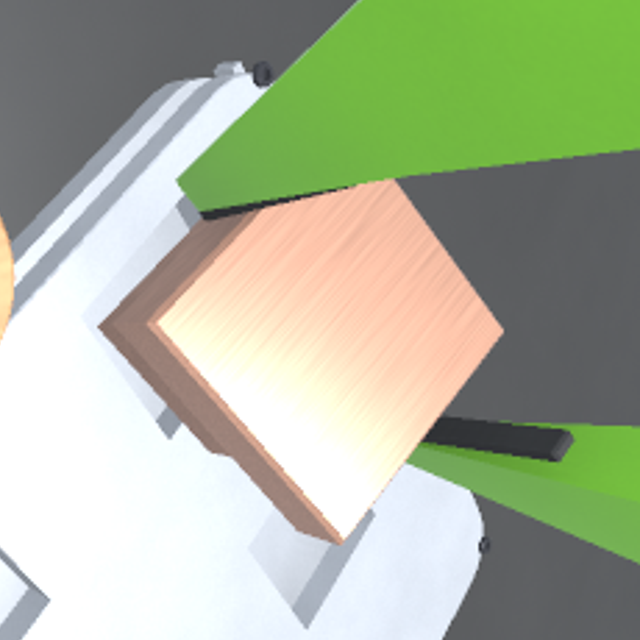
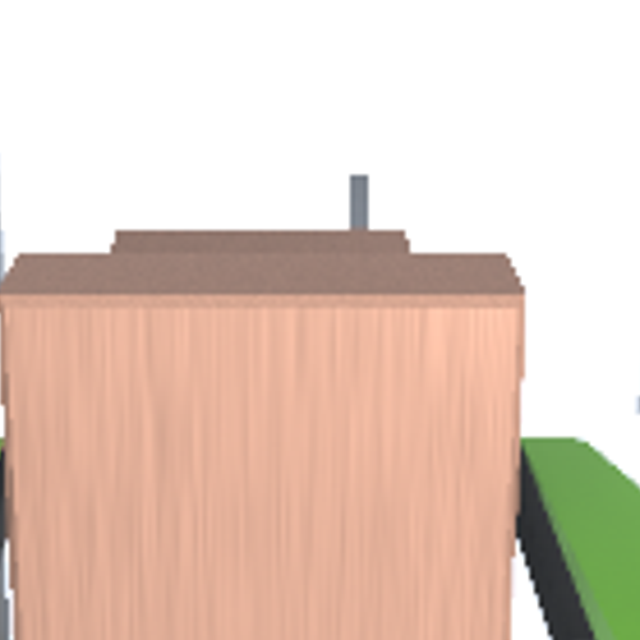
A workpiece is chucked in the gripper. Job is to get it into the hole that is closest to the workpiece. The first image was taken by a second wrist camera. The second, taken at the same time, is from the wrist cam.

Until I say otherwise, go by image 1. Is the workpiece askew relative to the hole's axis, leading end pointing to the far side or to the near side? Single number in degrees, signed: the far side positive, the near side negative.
19
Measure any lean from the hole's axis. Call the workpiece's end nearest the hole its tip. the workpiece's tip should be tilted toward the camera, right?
yes
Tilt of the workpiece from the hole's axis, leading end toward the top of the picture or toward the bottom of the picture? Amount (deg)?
Down, 5°
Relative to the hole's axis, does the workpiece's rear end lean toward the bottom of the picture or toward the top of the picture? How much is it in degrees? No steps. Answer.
Up, 5°
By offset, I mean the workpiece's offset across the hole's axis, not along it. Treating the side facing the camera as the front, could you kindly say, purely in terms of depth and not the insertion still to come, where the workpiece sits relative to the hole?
In front of it
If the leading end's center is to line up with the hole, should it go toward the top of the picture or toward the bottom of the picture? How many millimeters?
Up, 2 mm
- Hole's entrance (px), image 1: (179, 316)
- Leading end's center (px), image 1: (210, 329)
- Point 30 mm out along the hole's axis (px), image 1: (288, 334)
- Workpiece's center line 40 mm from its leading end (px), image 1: (327, 327)
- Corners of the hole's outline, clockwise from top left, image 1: (189, 188), (262, 316), (169, 440), (79, 316)
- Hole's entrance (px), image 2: (234, 328)
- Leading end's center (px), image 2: (260, 362)
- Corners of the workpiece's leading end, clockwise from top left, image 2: (115, 227), (405, 227), (398, 490), (122, 490)
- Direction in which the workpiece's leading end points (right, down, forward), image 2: [0.00, -0.27, 0.96]
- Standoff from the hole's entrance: 11 mm
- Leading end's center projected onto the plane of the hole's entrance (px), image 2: (235, 342)
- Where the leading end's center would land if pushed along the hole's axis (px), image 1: (174, 323)
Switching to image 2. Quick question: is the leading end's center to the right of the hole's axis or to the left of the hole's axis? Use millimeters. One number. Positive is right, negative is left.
0
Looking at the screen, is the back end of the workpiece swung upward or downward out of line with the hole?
downward
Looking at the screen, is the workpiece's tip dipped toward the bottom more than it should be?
No
